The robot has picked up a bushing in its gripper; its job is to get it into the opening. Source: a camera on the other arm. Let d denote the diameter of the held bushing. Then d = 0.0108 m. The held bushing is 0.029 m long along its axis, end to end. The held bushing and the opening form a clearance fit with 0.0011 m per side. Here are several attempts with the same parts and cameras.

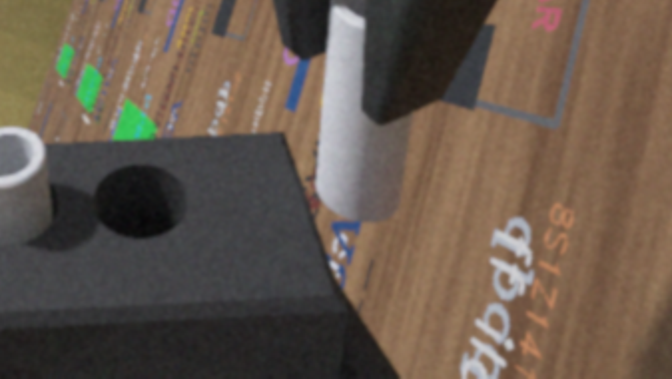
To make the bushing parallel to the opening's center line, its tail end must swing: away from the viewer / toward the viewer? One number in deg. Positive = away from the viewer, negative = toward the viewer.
0

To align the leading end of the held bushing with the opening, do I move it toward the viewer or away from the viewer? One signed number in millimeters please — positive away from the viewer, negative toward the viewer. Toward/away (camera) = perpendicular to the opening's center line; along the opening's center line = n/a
-6.2

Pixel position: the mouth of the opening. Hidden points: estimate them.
[140, 199]

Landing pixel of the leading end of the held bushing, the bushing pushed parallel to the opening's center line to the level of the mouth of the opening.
[357, 191]

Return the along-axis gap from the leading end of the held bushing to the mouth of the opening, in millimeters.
0.2

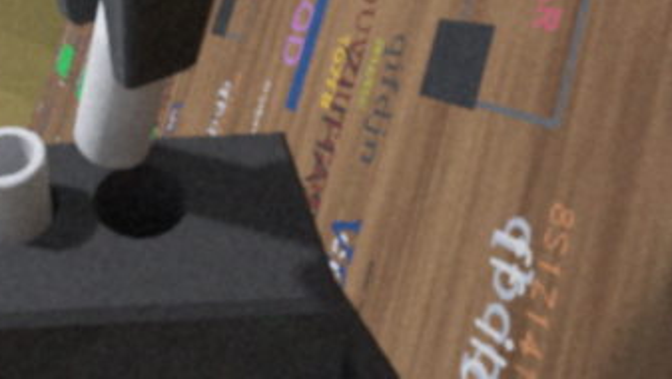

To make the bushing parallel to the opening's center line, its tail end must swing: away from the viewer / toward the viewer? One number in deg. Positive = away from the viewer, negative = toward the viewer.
9

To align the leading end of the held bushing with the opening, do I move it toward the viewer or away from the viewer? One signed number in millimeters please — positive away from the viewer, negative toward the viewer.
-6.8

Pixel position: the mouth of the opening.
[140, 199]

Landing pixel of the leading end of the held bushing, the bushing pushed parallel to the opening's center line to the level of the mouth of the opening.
[114, 163]

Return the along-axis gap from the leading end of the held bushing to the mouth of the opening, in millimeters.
5.0

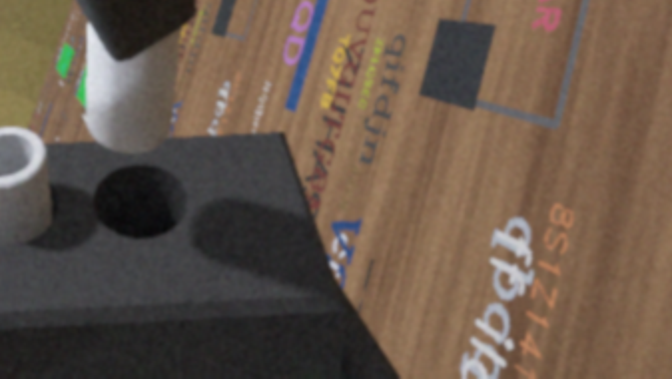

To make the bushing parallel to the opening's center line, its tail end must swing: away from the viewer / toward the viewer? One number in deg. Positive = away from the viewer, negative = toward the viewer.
7

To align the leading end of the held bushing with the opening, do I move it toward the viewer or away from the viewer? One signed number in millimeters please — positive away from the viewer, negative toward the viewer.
1.6

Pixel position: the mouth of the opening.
[140, 199]

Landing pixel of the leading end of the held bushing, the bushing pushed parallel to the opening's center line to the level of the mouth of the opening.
[133, 209]

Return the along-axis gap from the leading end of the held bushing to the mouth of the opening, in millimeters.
15.3

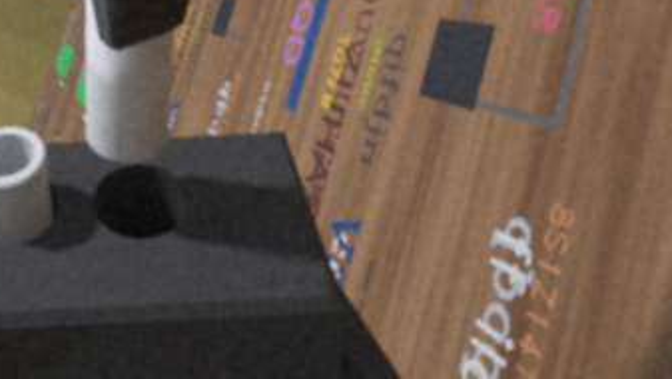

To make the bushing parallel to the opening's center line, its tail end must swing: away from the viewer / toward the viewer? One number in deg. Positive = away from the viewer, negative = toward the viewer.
-2

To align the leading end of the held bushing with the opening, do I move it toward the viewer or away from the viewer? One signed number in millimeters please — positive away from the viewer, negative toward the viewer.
-1.0

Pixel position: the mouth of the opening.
[140, 199]

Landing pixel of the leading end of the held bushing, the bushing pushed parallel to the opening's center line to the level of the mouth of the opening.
[129, 193]

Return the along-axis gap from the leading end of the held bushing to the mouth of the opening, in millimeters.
10.5

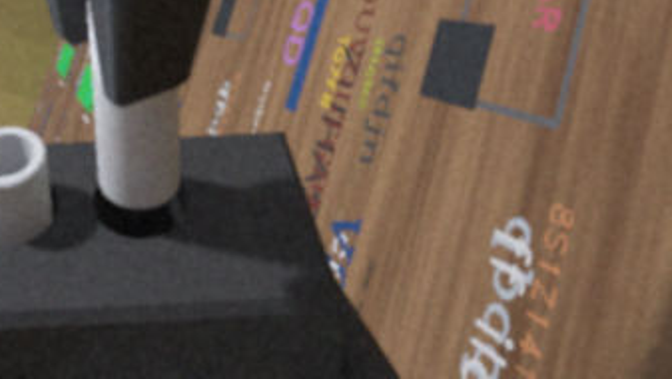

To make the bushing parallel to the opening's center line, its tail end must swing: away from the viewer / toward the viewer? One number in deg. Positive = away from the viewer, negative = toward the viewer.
0

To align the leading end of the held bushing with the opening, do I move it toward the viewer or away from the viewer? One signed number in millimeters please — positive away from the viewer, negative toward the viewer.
0.0

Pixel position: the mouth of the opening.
[140, 199]

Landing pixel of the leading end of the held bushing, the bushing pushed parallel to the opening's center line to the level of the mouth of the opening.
[140, 199]

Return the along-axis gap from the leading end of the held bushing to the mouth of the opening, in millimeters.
4.0
